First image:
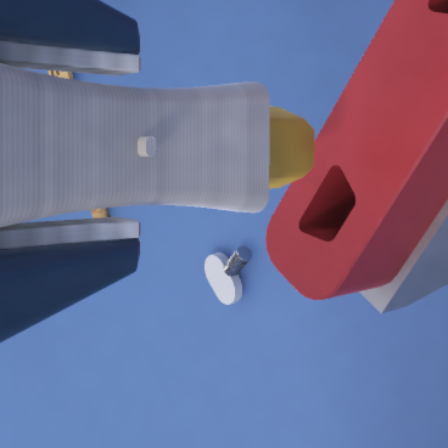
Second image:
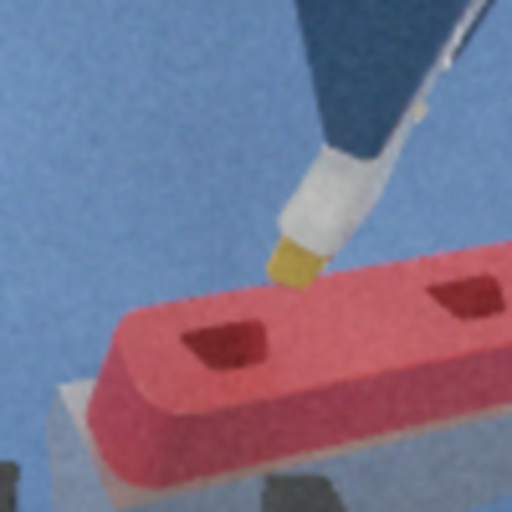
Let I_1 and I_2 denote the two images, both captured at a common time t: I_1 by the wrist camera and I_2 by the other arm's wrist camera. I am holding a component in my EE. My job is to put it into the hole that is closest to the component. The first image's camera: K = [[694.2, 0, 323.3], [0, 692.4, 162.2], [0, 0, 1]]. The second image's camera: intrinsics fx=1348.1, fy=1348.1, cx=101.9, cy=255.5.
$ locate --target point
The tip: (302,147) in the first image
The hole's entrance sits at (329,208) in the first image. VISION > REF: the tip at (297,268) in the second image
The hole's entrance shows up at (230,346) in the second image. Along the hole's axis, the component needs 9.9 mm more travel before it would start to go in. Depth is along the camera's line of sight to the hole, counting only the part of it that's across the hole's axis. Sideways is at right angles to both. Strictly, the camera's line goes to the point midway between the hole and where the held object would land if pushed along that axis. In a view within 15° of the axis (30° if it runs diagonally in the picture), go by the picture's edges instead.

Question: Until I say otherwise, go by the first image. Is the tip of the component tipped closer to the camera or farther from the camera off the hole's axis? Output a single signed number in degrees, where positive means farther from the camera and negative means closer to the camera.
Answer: 1
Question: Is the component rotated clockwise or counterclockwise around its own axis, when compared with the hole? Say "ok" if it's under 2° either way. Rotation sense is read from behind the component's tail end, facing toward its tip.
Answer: counterclockwise
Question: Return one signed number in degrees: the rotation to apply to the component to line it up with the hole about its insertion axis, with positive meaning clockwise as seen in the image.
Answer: 34
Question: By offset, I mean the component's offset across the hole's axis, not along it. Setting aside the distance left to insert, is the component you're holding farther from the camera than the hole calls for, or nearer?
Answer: Nearer
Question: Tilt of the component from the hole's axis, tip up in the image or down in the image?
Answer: up
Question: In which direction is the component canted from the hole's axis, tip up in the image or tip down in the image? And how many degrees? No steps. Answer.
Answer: 2° up
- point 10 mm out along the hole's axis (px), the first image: (290,210)
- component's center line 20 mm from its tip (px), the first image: (206,147)
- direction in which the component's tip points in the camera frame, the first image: [0.58, -0.01, 0.81]
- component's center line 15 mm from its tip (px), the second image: (336,195)
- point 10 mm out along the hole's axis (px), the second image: (253,299)
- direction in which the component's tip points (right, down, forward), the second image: [-0.23, 0.63, 0.74]
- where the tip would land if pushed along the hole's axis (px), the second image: (273,314)
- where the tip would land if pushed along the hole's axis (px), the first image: (340,150)
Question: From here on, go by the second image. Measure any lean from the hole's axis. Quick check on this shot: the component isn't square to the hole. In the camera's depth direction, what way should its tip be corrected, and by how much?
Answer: Toward the camera, 2°
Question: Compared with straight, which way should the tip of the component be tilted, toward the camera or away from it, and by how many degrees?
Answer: Toward the camera, 2°
